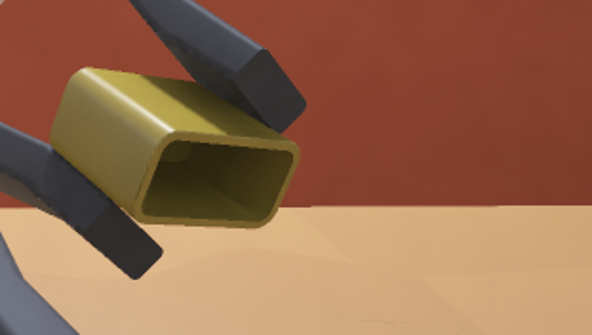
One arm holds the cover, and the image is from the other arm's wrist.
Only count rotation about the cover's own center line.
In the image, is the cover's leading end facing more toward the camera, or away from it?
Toward
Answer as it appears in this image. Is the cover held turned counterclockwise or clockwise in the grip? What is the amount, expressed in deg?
Counterclockwise, 30.5°
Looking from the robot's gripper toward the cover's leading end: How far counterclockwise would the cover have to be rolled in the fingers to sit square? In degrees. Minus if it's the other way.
30.5
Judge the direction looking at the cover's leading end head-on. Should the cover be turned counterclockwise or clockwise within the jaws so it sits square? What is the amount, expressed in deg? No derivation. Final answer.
Clockwise, 30.5°
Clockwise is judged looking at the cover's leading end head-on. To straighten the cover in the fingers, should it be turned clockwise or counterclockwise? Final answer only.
Clockwise
